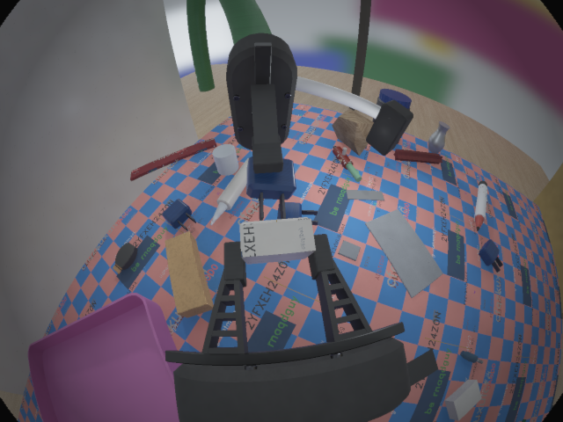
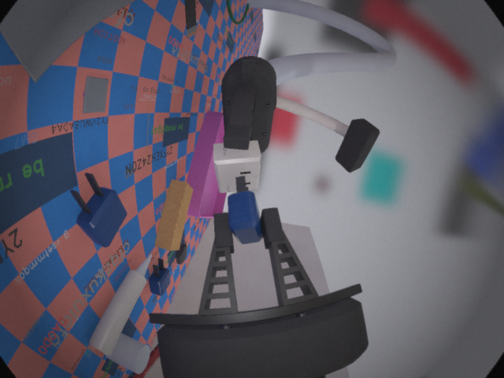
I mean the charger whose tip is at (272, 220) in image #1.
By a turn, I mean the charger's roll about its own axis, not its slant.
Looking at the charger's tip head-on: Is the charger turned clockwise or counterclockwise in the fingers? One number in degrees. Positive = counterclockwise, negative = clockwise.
-11

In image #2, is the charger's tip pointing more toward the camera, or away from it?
Away
